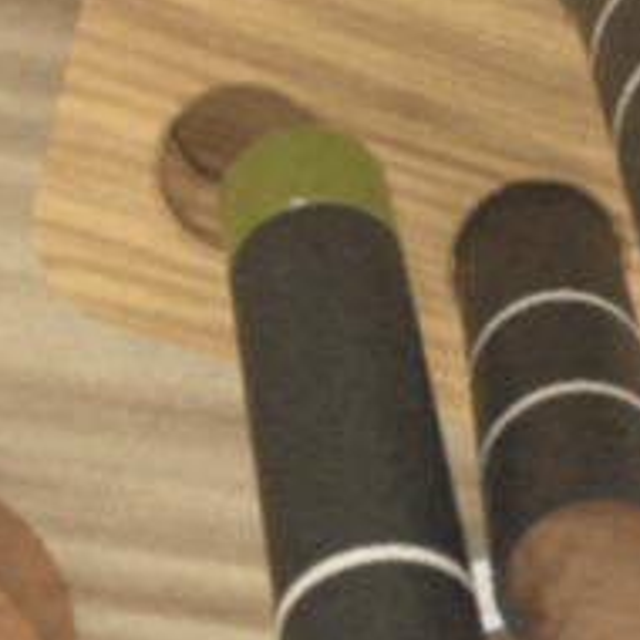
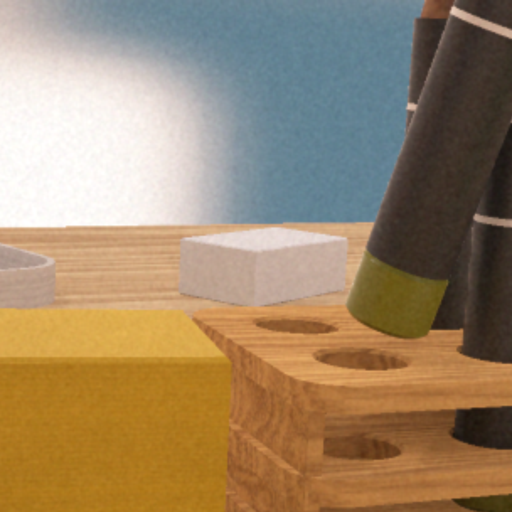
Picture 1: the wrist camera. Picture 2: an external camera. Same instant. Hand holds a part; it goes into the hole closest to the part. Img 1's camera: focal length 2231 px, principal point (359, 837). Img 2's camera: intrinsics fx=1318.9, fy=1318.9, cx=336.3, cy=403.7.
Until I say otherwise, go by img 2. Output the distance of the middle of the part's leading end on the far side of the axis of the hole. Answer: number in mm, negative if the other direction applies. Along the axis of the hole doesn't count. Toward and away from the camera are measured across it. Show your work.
Img 2: leading end at (385, 322), hole at (362, 358)
Img 1: leading end at (302, 195), hole at (245, 175)
Let g be the gap along the axis, d the offset away from img 2's camera, and s the offset to the right in img 2
s ≈ 3.9 mm
In img 2 it looks 7.2 mm out along the axis: 0.98 g + 0.22 d = 7.2
In img 1 it looks 1.3 mm out along the axis: 0.35 g - 0.73 d + 0.58 s = 1.3
Solving: g = 6.4 mm, d = 4.4 mm
Answer: 4.4

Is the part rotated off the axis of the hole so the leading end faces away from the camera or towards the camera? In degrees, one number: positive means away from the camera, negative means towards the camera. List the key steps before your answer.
If it were straight, the part would be seen about 79° from end-on
It's seen about 73° from end-on
Its tail end leans 79 - 73 = 6° towards the camera, so its leading end points away from the camera
Answer: 6
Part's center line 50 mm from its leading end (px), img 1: (367, 558)
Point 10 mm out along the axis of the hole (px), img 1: (242, 213)
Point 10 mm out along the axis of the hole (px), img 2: (365, 306)
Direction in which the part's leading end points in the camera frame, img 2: [-0.33, 0.88, 0.35]
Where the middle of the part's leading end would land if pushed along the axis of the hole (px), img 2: (382, 354)
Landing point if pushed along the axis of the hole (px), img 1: (303, 171)
